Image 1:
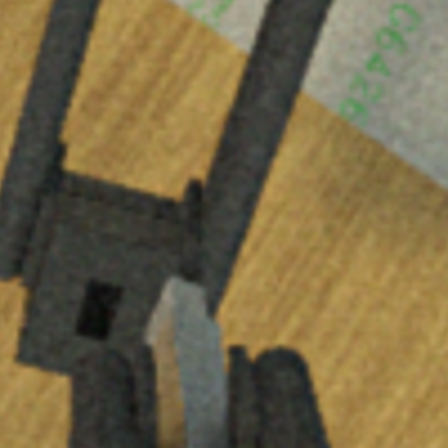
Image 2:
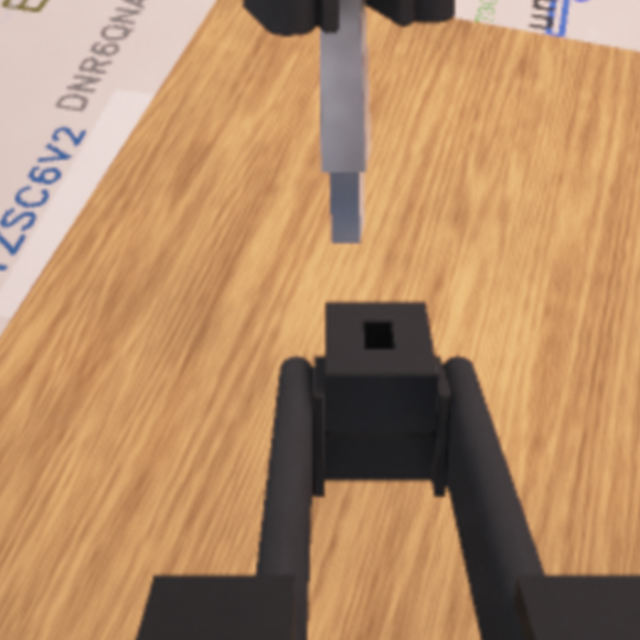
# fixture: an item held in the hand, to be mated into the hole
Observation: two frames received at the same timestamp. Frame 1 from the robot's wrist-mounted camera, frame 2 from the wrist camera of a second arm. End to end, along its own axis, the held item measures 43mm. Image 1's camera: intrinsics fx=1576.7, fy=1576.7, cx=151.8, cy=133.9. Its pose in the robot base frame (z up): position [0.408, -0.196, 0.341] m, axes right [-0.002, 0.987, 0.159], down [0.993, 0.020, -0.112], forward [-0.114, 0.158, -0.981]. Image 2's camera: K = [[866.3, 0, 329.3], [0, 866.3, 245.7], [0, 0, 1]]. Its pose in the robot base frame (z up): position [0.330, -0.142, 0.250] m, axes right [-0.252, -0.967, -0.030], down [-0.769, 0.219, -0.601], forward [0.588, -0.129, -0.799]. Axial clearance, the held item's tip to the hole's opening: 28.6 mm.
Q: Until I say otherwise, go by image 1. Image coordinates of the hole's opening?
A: (98, 310)

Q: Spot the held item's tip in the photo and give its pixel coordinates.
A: (173, 308)

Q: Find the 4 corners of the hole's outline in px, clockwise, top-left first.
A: (89, 277), (125, 287), (107, 343), (71, 334)

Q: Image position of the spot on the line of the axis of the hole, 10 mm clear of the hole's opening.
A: (97, 339)

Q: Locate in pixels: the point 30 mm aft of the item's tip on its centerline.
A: (188, 425)

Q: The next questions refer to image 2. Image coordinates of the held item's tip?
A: (348, 232)

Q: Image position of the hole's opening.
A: (378, 334)

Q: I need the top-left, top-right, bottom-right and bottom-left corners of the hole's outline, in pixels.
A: (362, 320), (391, 320), (395, 349), (364, 349)

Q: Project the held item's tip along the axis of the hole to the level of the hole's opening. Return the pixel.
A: (346, 385)

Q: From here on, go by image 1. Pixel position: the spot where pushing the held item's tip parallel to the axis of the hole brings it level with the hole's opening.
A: (168, 229)

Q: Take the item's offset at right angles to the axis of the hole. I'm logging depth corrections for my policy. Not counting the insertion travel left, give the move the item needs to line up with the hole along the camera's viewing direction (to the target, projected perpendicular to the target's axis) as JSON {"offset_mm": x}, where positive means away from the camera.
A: {"offset_mm": 12}

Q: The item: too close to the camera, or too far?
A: Too close

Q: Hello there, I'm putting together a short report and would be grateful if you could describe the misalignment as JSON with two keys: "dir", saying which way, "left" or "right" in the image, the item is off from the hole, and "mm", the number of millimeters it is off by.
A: {"dir": "right", "mm": 10}

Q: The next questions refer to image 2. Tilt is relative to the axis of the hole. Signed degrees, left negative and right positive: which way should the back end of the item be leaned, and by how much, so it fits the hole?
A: +2°
